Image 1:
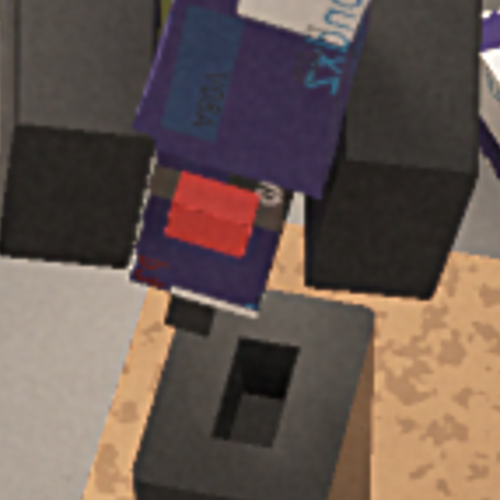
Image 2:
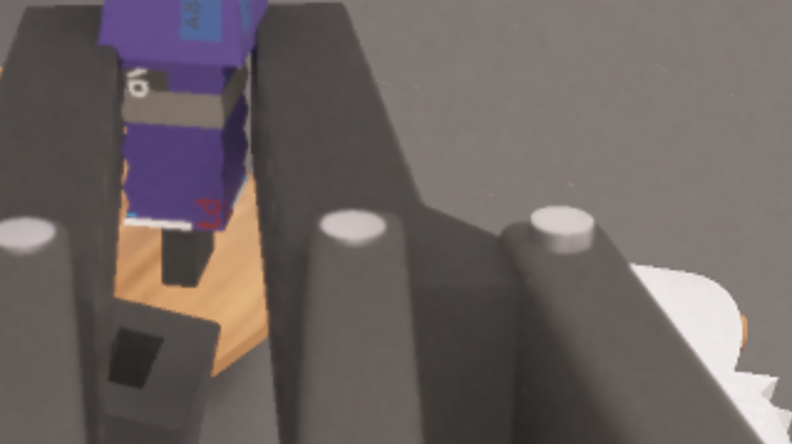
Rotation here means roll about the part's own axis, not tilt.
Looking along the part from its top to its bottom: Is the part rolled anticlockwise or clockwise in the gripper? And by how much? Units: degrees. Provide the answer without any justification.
clockwise, 13°

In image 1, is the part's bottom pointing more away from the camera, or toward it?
away
